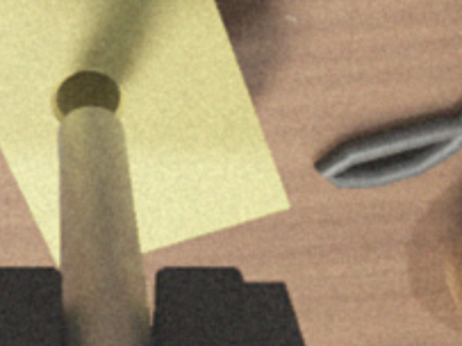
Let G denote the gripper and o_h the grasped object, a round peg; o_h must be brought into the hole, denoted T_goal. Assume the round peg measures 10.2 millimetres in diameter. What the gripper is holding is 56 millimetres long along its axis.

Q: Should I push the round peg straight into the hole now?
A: Yes. It's lined up and straight, so slide it straight in.
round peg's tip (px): (90, 134)
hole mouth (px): (88, 101)
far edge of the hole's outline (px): (90, 129)
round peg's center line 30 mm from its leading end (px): (105, 311)
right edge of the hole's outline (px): (121, 100)
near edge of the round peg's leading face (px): (89, 106)
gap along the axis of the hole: 8.0 mm
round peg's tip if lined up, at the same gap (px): (90, 134)
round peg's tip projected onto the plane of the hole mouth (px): (89, 102)
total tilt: 1.7°
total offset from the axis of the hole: 0.1 mm
